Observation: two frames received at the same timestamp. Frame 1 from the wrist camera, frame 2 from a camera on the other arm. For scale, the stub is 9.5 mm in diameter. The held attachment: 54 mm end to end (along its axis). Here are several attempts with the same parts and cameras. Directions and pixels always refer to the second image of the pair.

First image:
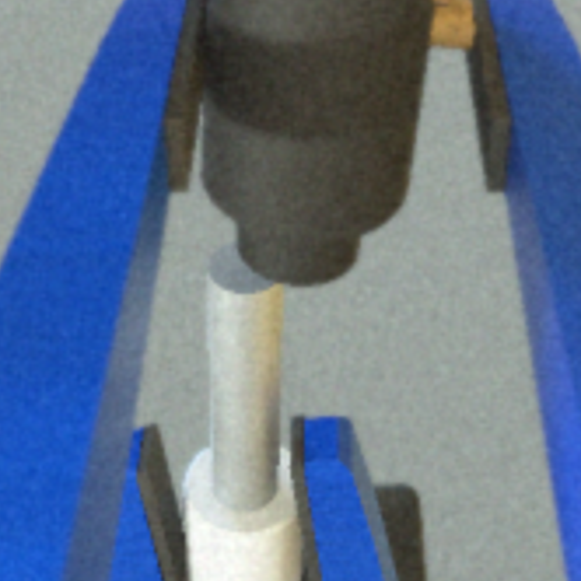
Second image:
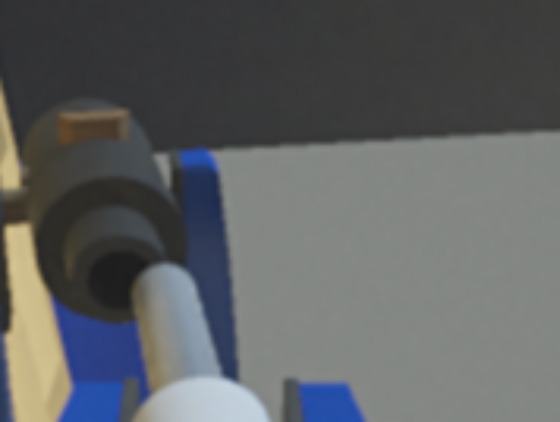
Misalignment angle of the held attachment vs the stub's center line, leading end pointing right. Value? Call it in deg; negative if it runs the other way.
3
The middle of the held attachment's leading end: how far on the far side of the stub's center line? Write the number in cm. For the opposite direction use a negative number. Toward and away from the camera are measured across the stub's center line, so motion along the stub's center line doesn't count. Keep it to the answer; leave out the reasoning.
-0.23
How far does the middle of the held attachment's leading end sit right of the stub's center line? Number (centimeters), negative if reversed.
-0.60
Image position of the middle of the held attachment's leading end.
[120, 280]
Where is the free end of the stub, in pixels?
[163, 293]
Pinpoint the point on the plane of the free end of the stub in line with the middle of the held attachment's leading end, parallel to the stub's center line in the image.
[121, 288]

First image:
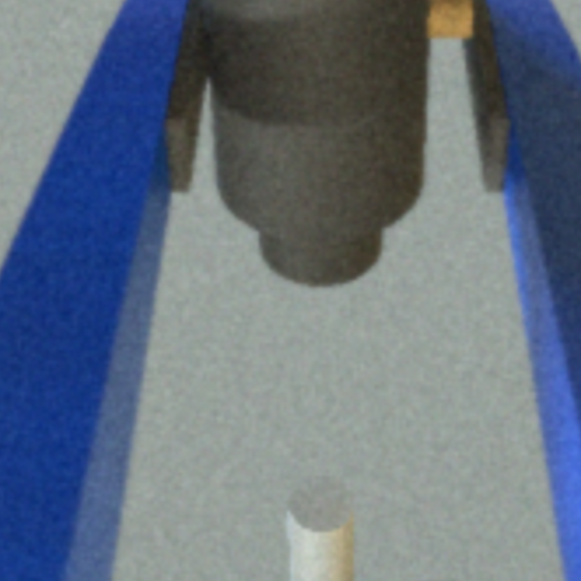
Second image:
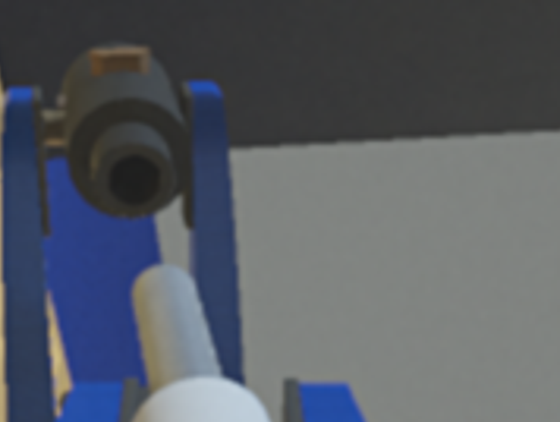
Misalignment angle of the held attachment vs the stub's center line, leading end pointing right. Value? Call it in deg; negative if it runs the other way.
0
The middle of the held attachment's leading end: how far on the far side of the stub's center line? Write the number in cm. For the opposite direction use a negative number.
0.00
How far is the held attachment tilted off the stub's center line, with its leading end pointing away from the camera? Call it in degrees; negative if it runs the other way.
0
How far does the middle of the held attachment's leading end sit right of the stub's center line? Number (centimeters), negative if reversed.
-0.03
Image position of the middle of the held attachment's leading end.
[134, 180]
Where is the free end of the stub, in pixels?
[163, 293]
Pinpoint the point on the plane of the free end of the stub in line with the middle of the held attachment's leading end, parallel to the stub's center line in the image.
[161, 294]

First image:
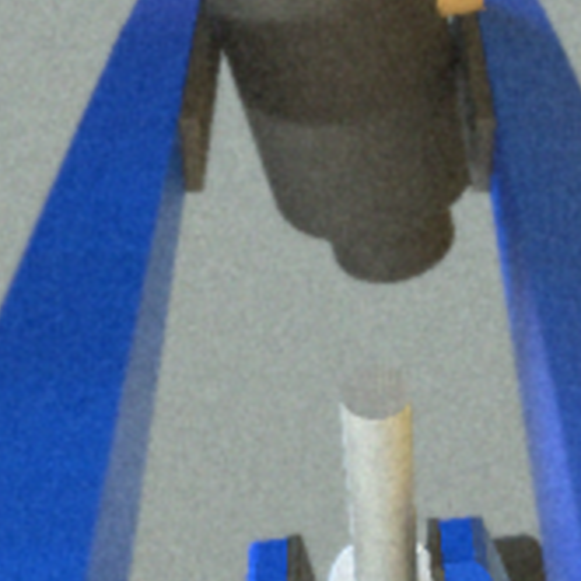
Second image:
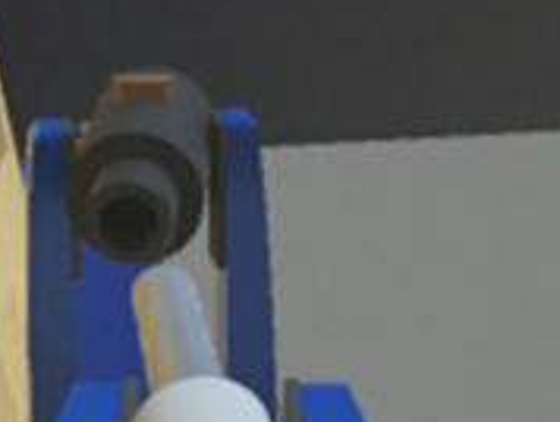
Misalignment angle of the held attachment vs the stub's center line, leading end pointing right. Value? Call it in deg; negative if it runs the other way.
-10
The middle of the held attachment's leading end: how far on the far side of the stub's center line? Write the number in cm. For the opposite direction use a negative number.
-0.19
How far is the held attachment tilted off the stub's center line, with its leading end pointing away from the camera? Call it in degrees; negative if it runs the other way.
-2
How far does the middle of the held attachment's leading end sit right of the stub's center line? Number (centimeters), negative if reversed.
-0.31
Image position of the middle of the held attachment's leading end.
[128, 224]
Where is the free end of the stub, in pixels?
[163, 293]
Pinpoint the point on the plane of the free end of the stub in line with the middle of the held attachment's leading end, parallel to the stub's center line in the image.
[141, 287]

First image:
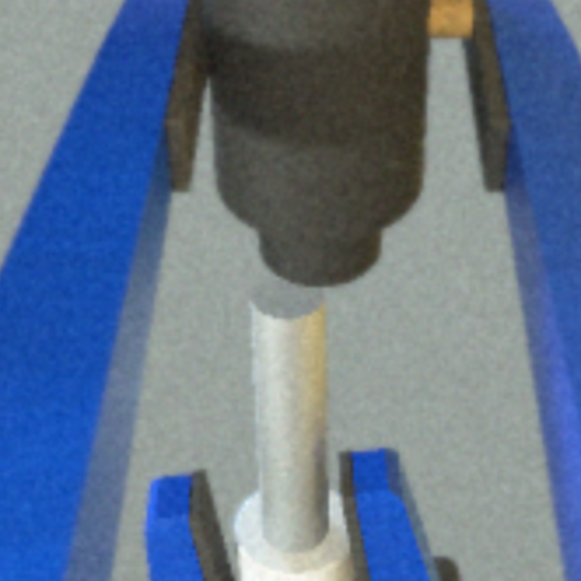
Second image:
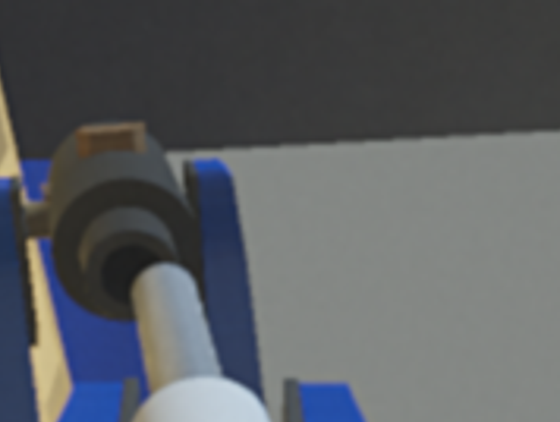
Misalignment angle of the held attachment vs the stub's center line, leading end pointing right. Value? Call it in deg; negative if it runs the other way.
1
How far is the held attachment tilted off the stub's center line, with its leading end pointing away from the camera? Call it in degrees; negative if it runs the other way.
-5
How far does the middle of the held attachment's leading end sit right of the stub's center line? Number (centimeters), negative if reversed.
-0.41
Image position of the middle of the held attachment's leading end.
[132, 275]
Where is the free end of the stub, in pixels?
[163, 293]
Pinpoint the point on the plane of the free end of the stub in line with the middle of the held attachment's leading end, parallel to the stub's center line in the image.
[136, 295]
